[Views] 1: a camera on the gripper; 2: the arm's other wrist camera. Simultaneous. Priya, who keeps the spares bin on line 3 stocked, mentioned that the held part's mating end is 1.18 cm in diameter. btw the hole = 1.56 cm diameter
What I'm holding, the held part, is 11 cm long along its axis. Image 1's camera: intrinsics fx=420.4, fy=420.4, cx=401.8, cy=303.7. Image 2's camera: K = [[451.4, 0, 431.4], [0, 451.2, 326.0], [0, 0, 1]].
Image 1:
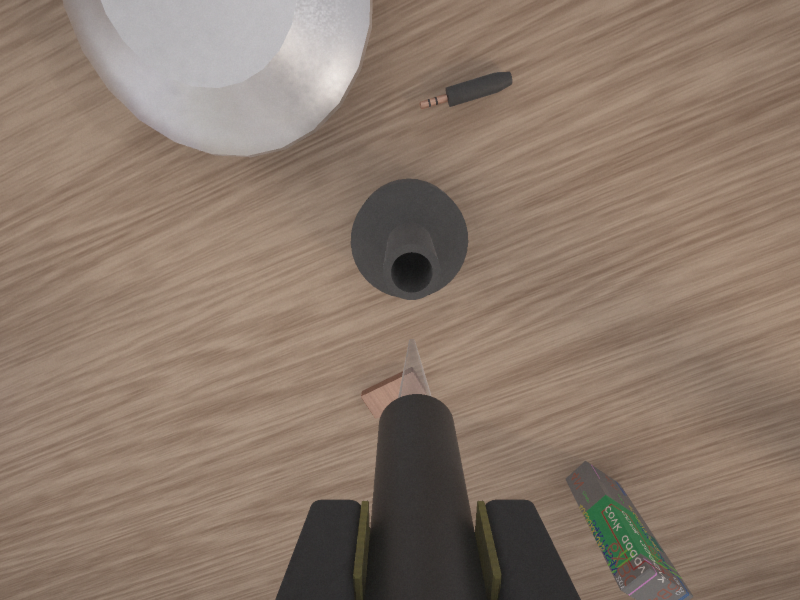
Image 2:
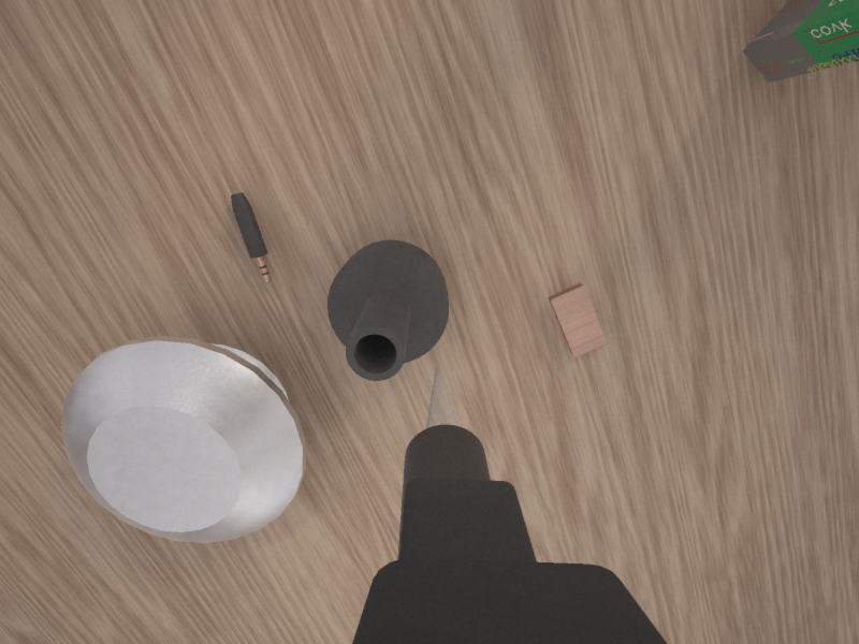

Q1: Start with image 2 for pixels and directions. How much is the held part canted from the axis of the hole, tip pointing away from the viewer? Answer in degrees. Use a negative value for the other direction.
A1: 0
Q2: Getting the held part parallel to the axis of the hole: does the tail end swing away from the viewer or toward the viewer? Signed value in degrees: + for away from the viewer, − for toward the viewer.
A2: 0
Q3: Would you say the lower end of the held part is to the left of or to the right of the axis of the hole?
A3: Right
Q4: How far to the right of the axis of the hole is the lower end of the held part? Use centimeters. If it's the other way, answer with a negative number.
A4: +2.3
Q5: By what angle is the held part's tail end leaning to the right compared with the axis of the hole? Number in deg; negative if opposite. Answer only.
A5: +1
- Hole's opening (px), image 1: (411, 272)
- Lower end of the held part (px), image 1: (411, 341)
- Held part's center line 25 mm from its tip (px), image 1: (413, 376)
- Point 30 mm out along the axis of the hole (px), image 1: (413, 299)
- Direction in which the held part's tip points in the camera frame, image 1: [0.00, -0.35, 0.94]
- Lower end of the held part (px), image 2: (439, 370)
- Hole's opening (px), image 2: (375, 354)
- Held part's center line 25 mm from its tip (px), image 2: (441, 407)
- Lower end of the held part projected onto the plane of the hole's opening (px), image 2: (438, 356)
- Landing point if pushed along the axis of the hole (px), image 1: (411, 329)
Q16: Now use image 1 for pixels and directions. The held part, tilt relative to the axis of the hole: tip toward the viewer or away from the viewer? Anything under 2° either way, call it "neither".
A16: neither
